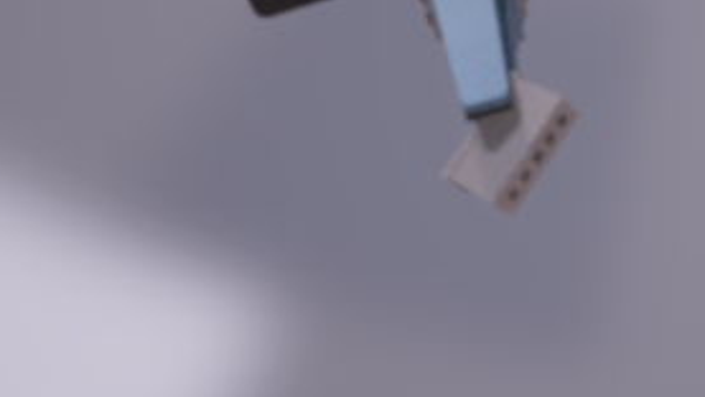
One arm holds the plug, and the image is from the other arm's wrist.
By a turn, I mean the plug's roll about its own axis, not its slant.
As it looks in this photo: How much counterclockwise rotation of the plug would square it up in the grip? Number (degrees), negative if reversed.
-29
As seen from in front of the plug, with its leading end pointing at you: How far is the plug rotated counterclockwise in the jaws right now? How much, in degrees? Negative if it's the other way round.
29
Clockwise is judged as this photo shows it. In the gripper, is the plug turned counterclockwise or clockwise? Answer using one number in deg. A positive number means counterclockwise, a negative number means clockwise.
29
